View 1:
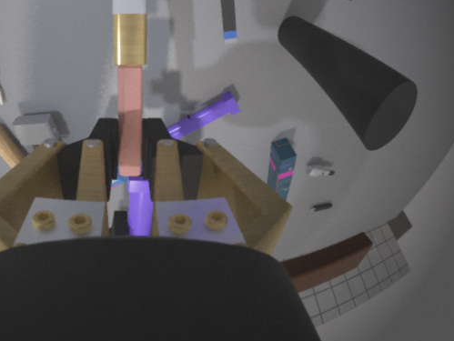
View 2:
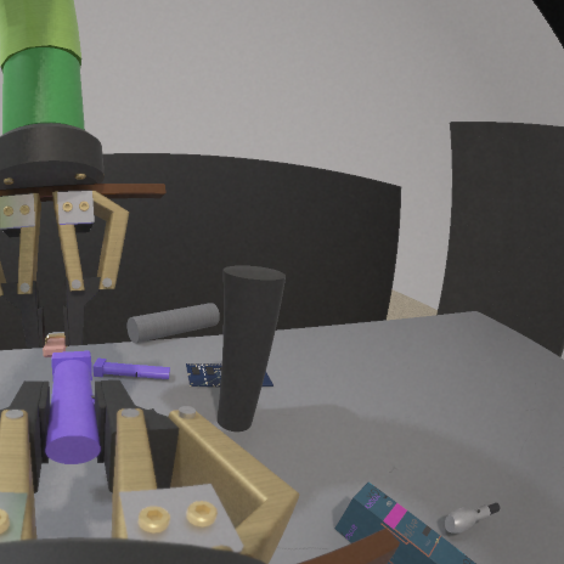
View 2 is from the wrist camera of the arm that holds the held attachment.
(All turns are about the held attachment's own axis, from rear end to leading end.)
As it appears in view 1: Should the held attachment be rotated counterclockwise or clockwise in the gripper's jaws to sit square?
counterclockwise

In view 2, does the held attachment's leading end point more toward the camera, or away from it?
away

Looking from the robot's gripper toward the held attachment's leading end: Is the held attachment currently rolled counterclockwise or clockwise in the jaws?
counterclockwise
